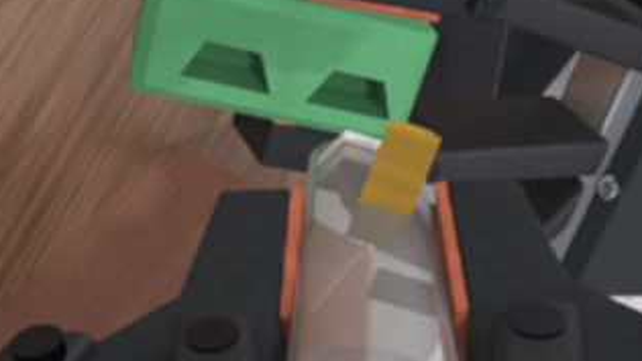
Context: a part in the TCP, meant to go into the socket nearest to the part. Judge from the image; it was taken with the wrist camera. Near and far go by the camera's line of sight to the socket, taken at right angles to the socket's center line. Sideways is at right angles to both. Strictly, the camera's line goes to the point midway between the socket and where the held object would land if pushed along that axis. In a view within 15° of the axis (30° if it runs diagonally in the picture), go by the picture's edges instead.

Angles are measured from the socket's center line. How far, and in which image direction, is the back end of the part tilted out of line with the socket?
6° to the left

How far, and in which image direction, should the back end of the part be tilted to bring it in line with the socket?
6° to the right

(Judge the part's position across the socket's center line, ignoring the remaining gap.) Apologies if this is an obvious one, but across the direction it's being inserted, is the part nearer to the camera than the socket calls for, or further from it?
nearer

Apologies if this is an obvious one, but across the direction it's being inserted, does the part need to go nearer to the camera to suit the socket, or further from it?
further

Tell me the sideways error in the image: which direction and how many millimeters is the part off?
Left, 1.4 mm

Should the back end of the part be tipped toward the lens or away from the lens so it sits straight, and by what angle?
Away from the lens, 10°

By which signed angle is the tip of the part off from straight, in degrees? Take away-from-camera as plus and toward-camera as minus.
+10°
